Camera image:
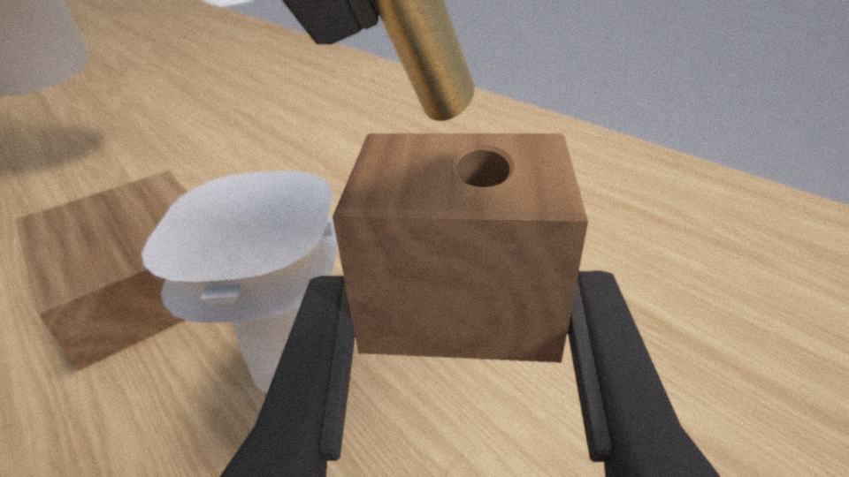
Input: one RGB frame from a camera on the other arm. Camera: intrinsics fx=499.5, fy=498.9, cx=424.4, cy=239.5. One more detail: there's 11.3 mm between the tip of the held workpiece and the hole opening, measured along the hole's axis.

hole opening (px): (483, 164)
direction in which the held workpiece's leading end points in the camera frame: [0.37, 0.61, 0.70]
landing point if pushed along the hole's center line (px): (449, 163)
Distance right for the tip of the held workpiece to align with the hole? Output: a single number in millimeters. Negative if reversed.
+5.3
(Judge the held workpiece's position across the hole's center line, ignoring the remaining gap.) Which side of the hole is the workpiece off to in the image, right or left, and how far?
Left, 5.3 mm
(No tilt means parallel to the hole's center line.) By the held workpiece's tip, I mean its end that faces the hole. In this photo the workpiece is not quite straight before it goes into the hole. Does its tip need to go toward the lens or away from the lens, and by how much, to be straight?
Toward the lens, 13°
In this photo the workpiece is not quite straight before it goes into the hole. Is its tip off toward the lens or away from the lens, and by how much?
Away from the lens, 13°
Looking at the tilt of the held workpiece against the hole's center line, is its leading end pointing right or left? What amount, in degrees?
right, 18°
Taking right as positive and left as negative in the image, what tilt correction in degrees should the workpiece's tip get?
-18°
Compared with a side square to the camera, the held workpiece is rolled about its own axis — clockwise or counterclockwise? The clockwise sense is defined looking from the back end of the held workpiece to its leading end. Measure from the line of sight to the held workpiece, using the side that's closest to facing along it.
clockwise
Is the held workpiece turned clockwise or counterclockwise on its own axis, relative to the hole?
counterclockwise
